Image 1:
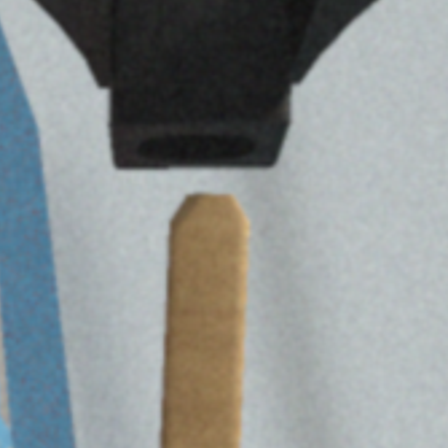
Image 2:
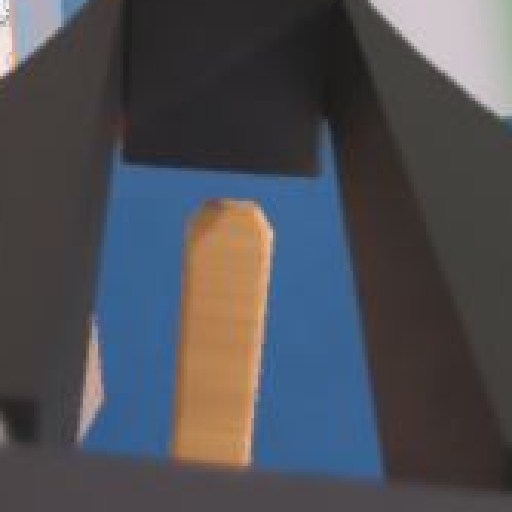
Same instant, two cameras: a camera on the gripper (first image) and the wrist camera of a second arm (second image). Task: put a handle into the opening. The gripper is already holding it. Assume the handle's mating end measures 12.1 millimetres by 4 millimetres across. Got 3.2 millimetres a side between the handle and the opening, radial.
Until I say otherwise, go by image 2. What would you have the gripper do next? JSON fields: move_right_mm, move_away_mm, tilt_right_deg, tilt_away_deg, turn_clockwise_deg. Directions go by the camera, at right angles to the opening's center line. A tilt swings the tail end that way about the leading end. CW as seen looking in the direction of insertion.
{"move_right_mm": -2.4, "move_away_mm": 3.5, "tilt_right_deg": 1, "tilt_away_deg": 0, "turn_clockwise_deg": 0}

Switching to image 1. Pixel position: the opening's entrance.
(196, 148)

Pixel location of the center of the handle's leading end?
(209, 196)

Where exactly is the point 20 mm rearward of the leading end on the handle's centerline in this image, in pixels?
(204, 327)

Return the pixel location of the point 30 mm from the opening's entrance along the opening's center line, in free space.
(190, 340)

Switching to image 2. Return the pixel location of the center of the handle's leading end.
(231, 205)

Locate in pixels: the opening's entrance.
(219, 136)

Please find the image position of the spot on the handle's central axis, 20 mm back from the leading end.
(221, 321)

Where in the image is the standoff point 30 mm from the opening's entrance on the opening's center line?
(207, 310)

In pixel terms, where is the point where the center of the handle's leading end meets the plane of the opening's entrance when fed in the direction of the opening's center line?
(235, 151)

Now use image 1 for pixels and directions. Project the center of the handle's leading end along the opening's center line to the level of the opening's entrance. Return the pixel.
(211, 138)

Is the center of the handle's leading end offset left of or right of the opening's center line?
Right

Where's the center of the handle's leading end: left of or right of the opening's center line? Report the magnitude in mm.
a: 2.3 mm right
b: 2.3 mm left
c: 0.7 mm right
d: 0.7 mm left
a

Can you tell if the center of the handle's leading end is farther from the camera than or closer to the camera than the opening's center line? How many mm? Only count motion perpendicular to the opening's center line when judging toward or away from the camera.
3.5 mm closer
